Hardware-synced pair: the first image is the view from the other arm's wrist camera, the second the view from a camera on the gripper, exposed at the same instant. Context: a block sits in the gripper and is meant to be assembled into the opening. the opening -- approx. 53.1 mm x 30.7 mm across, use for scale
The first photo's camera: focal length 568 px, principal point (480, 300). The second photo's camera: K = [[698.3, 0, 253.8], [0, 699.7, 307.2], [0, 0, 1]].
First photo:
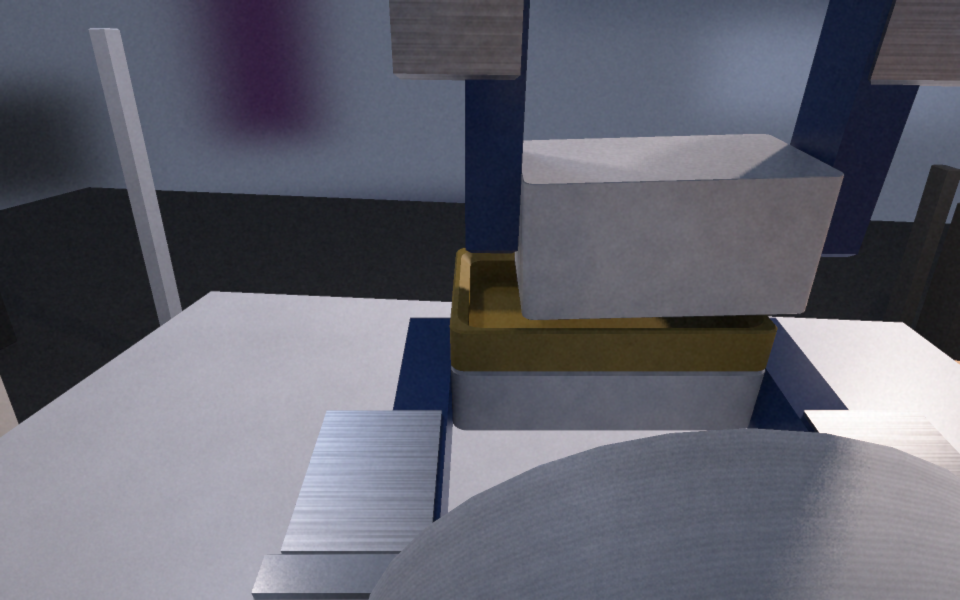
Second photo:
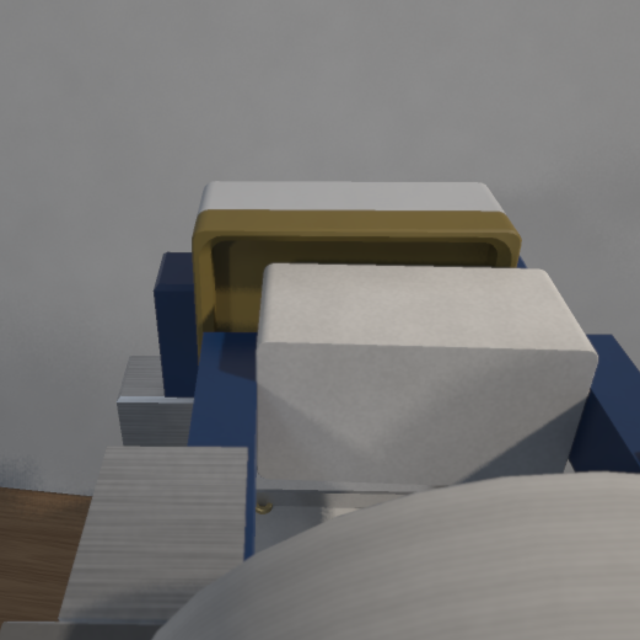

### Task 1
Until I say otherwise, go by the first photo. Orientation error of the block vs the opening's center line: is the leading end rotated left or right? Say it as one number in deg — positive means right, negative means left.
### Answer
2
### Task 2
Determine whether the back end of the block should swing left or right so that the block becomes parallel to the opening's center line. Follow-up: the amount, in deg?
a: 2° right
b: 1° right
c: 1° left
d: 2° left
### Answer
a
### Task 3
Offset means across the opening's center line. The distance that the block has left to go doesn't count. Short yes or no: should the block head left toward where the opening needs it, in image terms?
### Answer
Yes
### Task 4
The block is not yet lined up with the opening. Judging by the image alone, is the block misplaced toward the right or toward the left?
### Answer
Toward the right
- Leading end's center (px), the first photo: (645, 280)
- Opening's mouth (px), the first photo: (597, 283)
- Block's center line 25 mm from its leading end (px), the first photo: (660, 157)
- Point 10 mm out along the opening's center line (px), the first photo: (602, 238)
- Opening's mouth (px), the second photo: (349, 318)
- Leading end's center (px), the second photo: (397, 332)
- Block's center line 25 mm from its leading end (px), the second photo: (415, 418)
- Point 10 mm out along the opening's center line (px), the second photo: (354, 347)
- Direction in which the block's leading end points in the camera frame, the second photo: [0.06, -0.52, 0.85]
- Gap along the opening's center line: 2 mm
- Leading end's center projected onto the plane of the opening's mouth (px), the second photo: (396, 327)
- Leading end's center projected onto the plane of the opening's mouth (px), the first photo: (643, 288)
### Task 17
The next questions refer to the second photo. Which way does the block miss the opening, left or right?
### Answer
right
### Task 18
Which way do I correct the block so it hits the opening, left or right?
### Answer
left
